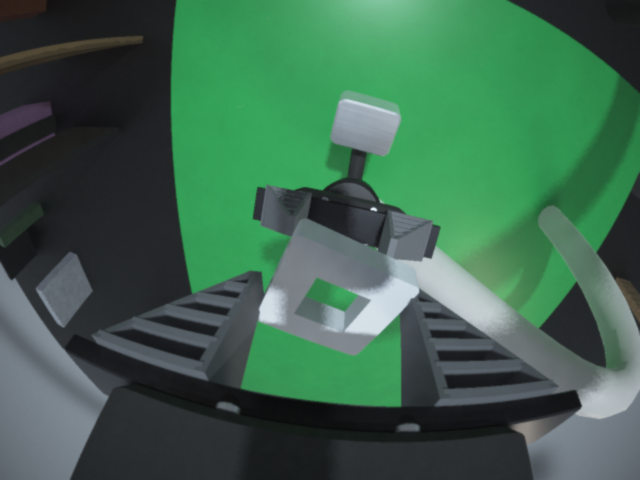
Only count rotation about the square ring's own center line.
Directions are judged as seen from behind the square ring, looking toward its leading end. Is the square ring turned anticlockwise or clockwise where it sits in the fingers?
clockwise
